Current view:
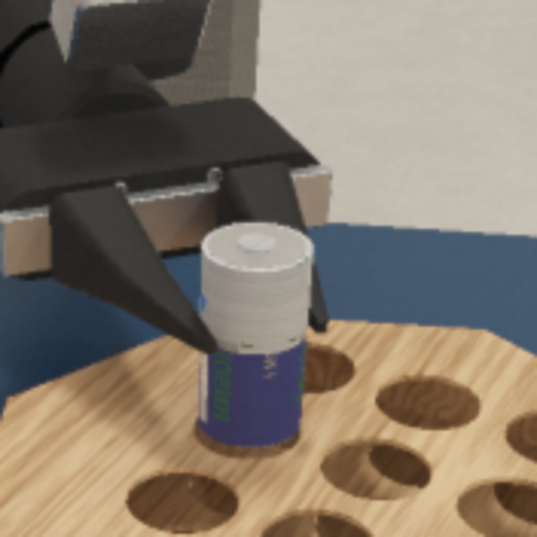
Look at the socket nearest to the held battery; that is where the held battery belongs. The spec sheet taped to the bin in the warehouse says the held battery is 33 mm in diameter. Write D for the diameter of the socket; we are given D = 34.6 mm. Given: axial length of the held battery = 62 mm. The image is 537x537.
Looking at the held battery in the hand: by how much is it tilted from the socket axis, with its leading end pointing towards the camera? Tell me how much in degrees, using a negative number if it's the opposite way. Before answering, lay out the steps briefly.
Leading end at x=249, y=421
50 mm back along its center line: x=255, y=279
If it were straight, that would be at x=257, y=281
The difference has a component of 1.7 px farther from the camera
At about 1.57 px/mm, that's 1.7 / 1.57 = 1.1 mm
Its top leans asin(1.1 / 50) = 1° that way, so its leading end points closer to the camera
So: 1
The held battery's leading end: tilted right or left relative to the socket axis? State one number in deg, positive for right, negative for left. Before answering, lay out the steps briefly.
Leading end at x=249, y=421
50 mm back along its center line: x=255, y=279
If it were straight, that would be at x=257, y=281
The difference has a component of 2.1 px left
At about 3.33 px/mm, that's 2.1 / 3.33 = 0.6 mm
Its top leans asin(0.6 / 50) = 1° that way, so its leading end points right
So: 1
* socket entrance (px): x=246, y=429
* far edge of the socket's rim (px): x=248, y=400
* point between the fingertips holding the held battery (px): x=267, y=338
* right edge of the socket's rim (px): x=301, y=432
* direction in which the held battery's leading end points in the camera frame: [0.01, 0.80, 0.60]
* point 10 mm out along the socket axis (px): x=248, y=402
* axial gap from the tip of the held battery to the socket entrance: 1.8 mm
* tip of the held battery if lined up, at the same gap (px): x=247, y=424
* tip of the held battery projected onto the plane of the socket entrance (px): x=248, y=426
